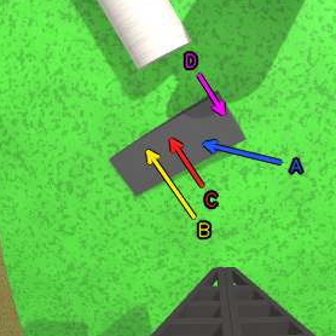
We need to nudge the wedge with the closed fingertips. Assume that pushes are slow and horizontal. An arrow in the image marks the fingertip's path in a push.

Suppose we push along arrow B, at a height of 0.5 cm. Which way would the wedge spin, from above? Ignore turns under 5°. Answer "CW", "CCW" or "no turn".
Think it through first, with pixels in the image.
The push goes from (193, 216) to (148, 151).
In the image, it goes mostly up.
The center of mass is at (188, 138).
The push's line passes left of the center of mass.
Pushing up, left of the center of mass, turns it clockwise.
Answer: CW
